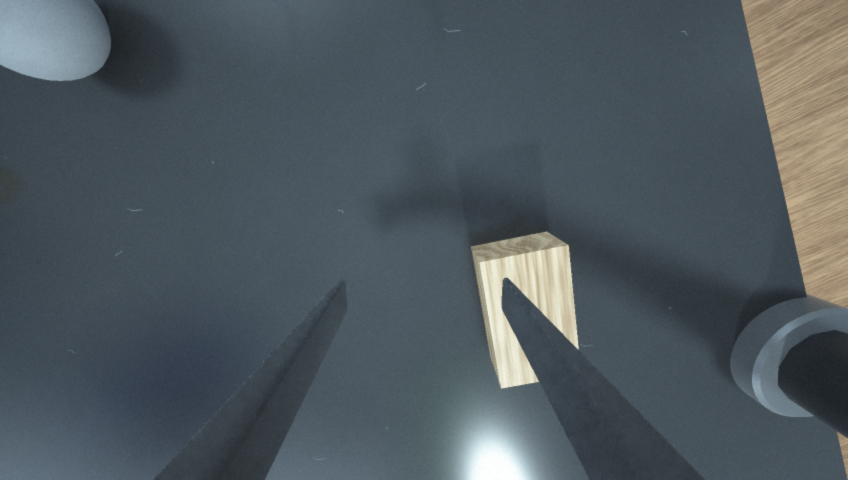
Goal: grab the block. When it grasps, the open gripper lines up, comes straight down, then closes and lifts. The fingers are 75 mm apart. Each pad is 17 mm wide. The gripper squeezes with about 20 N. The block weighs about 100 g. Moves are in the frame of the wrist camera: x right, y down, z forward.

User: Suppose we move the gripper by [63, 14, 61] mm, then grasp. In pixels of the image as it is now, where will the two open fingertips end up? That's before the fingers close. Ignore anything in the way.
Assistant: [462, 300] and [574, 299]

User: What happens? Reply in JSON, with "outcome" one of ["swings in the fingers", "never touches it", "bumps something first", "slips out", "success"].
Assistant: {"outcome": "success"}
